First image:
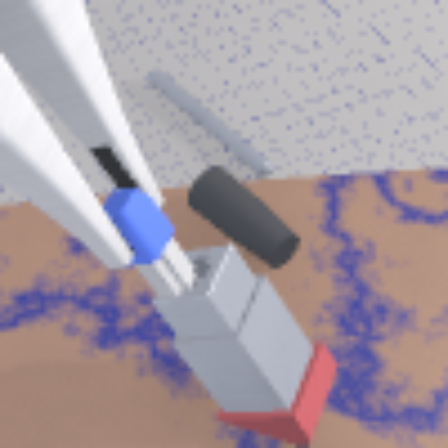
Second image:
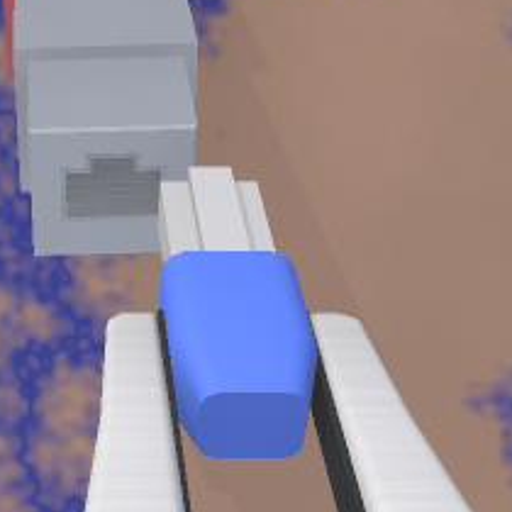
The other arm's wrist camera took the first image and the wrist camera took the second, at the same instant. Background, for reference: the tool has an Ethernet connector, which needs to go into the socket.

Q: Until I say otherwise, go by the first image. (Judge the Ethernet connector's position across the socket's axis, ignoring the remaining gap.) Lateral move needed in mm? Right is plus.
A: 5.2 mm
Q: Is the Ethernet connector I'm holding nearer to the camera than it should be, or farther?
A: It's nearer than it should be.
